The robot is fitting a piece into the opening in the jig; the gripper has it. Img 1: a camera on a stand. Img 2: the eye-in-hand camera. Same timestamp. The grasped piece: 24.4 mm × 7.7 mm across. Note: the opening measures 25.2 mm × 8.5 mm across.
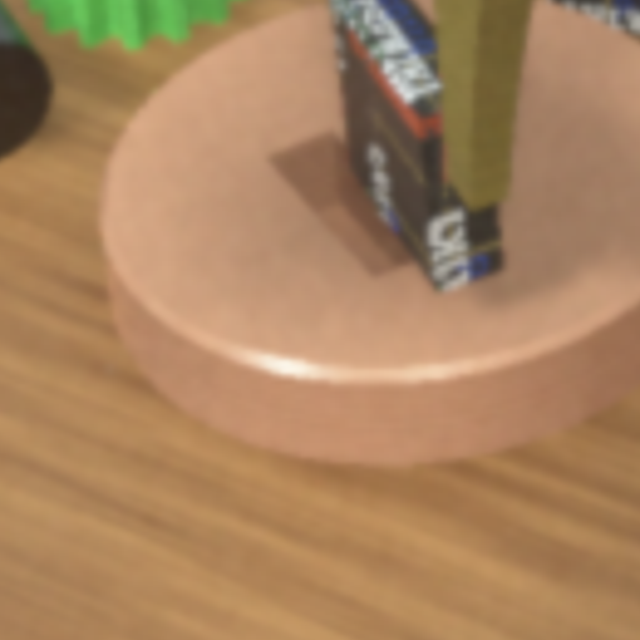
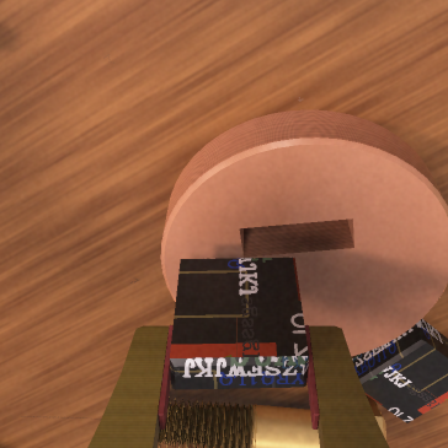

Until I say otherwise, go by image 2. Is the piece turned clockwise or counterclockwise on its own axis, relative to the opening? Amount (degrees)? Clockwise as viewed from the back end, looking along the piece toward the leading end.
6.7° clockwise
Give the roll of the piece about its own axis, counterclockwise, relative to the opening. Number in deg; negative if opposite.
-6.7
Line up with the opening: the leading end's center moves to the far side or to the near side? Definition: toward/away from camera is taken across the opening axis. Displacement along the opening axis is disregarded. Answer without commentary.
Near side
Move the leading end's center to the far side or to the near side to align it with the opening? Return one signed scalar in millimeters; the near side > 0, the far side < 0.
2.7
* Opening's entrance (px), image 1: [352, 202]
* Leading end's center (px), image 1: [426, 223]
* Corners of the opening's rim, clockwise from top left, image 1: [264, 157], [331, 129], [443, 249], [373, 279]
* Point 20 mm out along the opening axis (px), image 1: [337, 49]
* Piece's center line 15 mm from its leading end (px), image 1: [413, 104]
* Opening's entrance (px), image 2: [297, 238]
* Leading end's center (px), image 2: [237, 268]
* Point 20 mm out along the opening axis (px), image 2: [307, 320]
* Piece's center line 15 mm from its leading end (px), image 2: [238, 333]
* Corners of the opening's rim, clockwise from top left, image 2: [239, 228], [353, 218], [354, 247], [243, 257]
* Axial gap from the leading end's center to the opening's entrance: 5.0 mm
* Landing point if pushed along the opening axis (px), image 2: [238, 250]
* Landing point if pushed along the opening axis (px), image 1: [429, 262]
